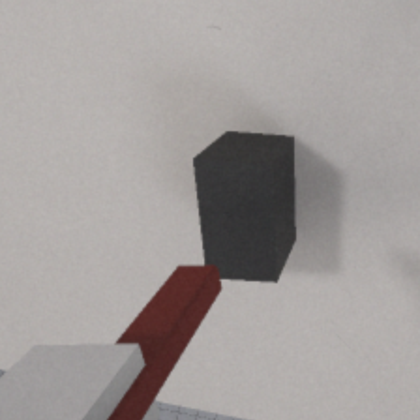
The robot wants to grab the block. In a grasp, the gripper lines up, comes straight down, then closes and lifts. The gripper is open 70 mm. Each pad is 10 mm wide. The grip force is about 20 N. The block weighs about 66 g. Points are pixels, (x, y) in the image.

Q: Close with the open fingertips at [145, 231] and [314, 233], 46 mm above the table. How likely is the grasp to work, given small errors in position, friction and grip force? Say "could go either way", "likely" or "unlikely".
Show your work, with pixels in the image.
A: Way in: clear.
Between the pads: nothing. They close 7 mm short of it.
Answer: unlikely
